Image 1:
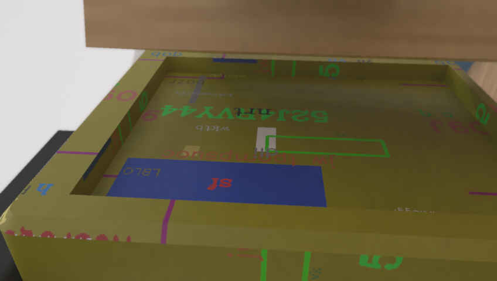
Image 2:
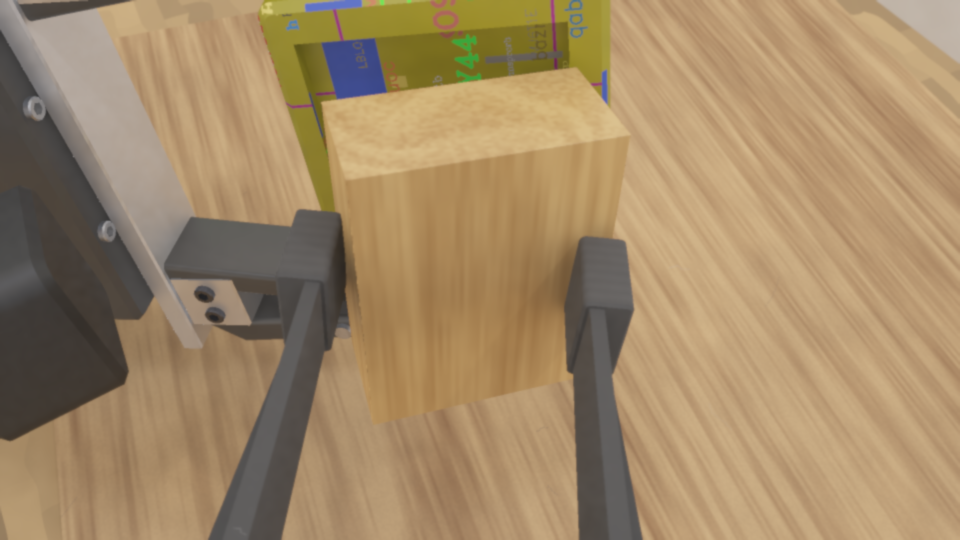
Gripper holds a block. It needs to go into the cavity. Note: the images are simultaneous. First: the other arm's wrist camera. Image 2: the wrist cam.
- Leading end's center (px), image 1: (339, 56)
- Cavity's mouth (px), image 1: (312, 111)
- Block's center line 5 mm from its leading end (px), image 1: (342, 24)
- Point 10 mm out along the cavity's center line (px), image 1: (317, 55)
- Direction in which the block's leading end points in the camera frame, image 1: [-0.03, 0.98, 0.21]
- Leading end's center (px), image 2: (453, 217)
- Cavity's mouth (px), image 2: (452, 173)
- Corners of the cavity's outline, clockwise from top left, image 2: (293, 44), (568, 21), (578, 275), (366, 285)
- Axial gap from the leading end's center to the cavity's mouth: 10 mm
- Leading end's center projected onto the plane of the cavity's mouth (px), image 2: (457, 186)
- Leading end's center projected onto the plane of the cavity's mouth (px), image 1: (332, 110)

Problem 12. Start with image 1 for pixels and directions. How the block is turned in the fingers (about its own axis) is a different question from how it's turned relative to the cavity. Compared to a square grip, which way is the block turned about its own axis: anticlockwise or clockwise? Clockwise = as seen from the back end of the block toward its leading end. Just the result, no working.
Anticlockwise

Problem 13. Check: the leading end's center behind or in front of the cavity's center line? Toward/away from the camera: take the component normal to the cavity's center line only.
Behind

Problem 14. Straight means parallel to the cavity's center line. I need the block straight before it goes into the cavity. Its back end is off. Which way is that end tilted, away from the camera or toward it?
Away from the camera.

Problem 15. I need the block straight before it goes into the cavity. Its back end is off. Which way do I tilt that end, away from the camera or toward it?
Toward the camera.

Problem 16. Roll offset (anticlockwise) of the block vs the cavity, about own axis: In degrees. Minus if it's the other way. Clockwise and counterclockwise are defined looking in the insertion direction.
-8

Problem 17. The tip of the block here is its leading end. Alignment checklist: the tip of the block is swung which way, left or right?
right

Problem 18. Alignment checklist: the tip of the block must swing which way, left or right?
left

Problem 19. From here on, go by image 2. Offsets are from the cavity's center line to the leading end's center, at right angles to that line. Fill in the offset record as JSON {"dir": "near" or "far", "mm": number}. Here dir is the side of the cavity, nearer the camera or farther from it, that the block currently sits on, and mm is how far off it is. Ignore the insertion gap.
{"dir": "far", "mm": 3}

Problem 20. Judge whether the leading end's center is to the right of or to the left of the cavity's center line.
Right

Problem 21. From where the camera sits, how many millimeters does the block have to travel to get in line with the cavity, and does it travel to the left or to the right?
1 mm, to the left
